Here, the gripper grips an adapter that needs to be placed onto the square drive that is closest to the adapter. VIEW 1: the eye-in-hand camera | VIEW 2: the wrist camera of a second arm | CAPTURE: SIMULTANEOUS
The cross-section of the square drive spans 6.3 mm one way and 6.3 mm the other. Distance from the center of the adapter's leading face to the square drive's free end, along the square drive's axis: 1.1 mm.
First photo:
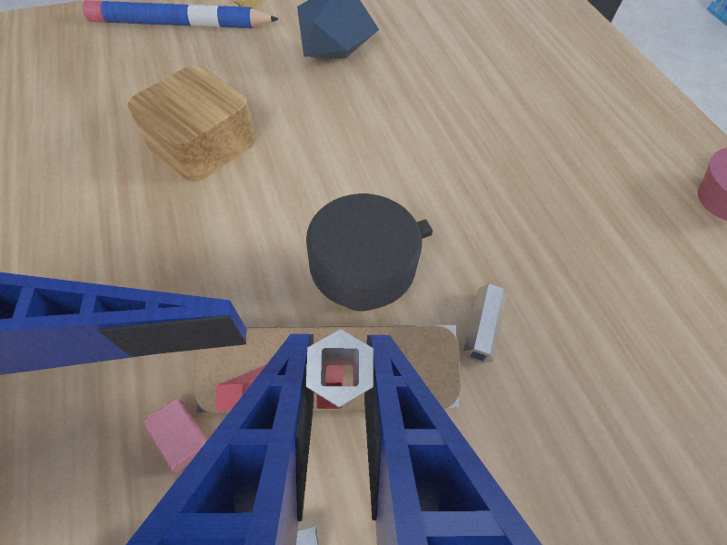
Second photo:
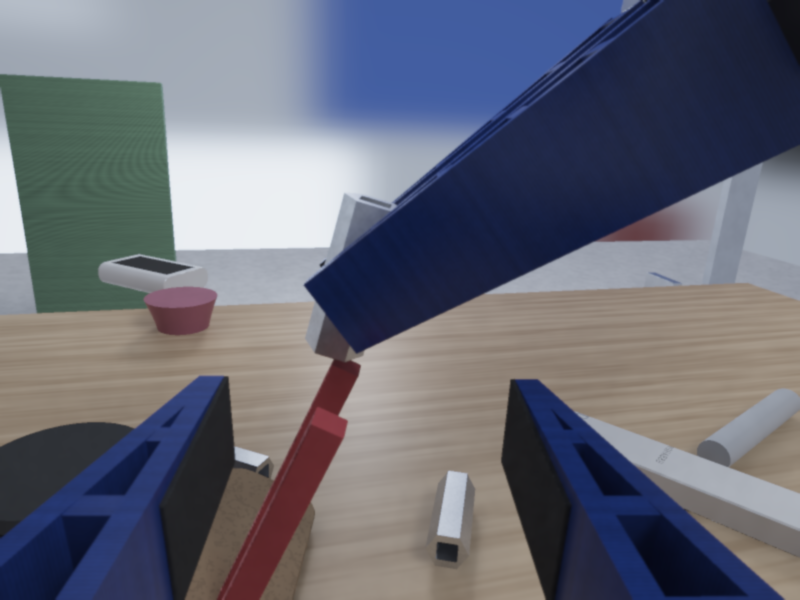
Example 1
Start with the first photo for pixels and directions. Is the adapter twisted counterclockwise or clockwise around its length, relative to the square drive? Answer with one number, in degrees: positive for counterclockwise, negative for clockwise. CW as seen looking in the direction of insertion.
-1
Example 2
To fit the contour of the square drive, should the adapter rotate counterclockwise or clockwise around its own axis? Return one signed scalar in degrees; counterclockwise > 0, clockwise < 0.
+1
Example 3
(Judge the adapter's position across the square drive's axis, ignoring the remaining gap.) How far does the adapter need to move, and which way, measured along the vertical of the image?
4 mm toward the bottom
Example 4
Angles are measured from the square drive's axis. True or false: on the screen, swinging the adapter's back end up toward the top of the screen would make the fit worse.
True
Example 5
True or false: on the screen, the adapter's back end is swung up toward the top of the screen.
True
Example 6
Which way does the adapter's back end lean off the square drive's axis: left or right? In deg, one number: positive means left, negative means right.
-1
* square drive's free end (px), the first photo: (329, 395)
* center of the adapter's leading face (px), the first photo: (339, 379)
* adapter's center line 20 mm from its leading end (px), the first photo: (339, 373)
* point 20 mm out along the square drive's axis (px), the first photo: (326, 408)
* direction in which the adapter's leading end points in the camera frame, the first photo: [-0.05, 0.28, 0.96]
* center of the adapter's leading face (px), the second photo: (333, 348)
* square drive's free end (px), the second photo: (347, 364)
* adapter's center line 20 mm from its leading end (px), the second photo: (357, 265)
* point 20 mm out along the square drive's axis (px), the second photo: (385, 287)
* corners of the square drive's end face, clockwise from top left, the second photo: (336, 353), (361, 364), (358, 377), (331, 364)
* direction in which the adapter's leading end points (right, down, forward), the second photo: [-0.29, 0.91, 0.29]
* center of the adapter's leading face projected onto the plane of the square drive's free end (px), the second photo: (331, 352)
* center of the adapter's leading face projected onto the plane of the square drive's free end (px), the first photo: (339, 378)
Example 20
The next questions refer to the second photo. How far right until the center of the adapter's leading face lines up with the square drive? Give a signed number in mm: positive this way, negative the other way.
+4
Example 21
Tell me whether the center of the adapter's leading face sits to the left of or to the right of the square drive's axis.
left
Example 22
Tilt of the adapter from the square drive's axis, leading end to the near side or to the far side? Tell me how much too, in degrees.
0°
